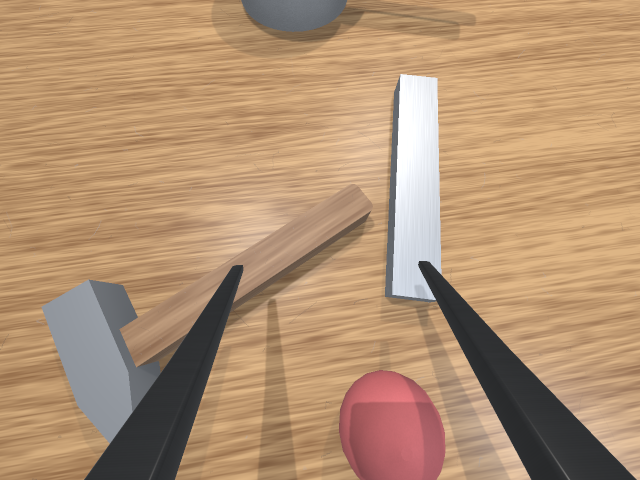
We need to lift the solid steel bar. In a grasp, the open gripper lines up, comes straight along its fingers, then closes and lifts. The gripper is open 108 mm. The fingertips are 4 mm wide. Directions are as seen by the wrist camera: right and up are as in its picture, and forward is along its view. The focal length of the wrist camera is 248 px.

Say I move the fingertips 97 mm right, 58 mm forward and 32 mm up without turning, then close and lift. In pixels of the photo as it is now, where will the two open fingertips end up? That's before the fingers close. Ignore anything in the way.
(379, 221) and (505, 218)

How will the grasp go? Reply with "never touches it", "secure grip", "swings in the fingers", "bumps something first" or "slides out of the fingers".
swings in the fingers

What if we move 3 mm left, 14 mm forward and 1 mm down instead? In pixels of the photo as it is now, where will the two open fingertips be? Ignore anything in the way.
(245, 266) and (405, 263)

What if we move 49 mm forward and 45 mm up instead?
(262, 204) and (394, 202)

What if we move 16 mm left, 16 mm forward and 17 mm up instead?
(227, 239) and (386, 236)

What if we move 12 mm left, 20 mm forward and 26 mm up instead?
(234, 226) and (389, 223)
